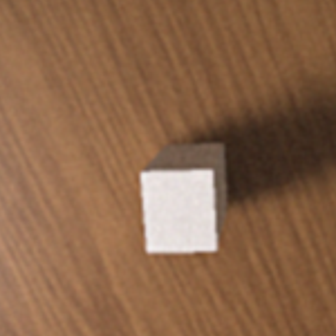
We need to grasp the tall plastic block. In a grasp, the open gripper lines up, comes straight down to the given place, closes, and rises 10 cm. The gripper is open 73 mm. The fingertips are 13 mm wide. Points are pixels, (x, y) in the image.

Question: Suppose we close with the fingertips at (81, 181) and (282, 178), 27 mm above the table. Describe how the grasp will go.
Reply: It's held firmly, and lifts cleanly.
